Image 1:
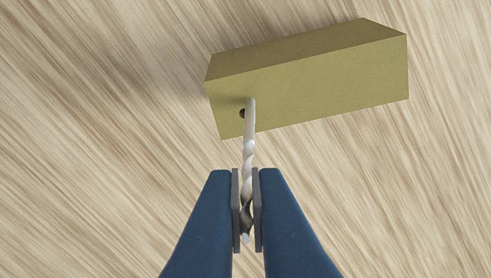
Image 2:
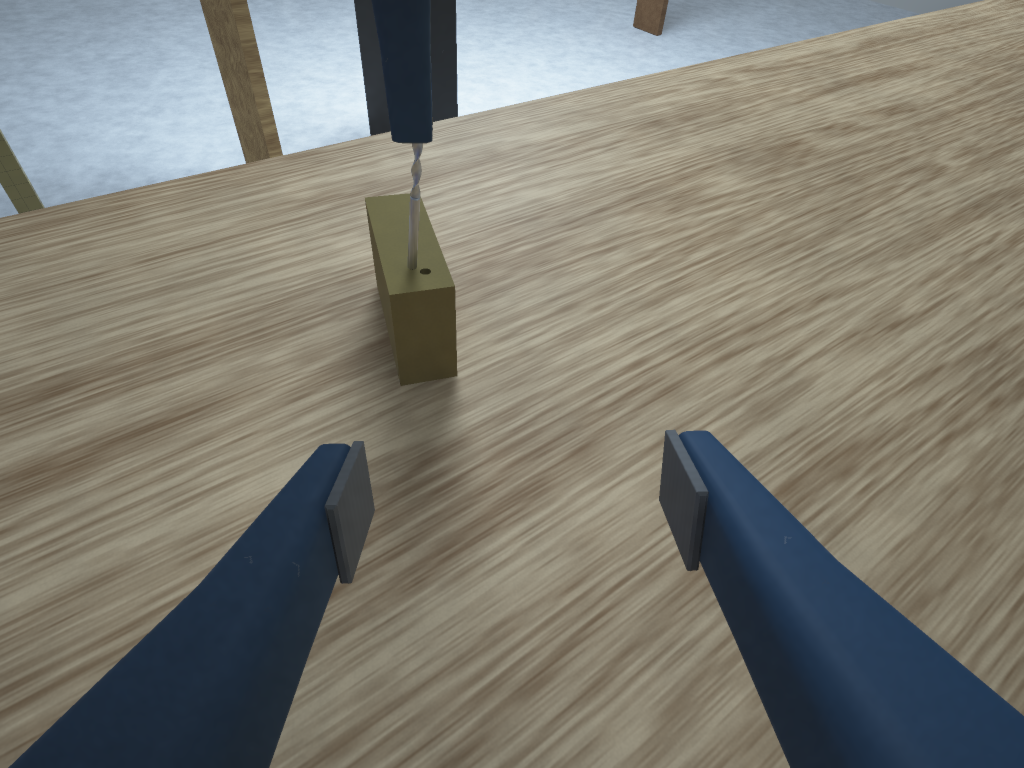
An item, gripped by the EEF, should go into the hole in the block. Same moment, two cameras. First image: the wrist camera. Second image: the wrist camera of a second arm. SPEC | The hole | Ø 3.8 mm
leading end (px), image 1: (250, 100)
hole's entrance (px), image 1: (244, 113)
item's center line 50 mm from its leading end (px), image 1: (246, 200)
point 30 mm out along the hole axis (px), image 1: (246, 154)
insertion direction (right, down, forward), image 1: [-0.02, -0.43, 0.90]
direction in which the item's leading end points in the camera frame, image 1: [0.03, -0.53, 0.85]
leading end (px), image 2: (412, 267)
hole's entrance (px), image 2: (425, 271)
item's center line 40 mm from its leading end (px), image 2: (416, 158)
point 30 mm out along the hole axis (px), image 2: (419, 190)
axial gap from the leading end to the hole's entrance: 0.000 m
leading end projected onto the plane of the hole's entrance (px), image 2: (412, 268)
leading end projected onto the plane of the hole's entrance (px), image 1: (250, 100)
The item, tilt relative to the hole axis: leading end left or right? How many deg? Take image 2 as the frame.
left, 6.0 degrees
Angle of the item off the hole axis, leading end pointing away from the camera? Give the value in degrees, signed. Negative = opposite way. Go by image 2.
+3.2
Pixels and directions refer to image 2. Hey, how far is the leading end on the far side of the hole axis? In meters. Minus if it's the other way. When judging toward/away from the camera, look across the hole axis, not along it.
+0.002
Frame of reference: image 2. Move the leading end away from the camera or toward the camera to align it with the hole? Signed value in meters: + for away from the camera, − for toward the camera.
-0.002
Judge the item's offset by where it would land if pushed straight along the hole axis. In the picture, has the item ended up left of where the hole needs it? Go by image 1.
No
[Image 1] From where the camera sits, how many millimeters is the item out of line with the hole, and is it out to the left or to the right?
2 mm, to the right
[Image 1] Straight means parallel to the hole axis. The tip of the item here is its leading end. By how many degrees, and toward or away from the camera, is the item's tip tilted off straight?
6.1 degrees, toward the camera.
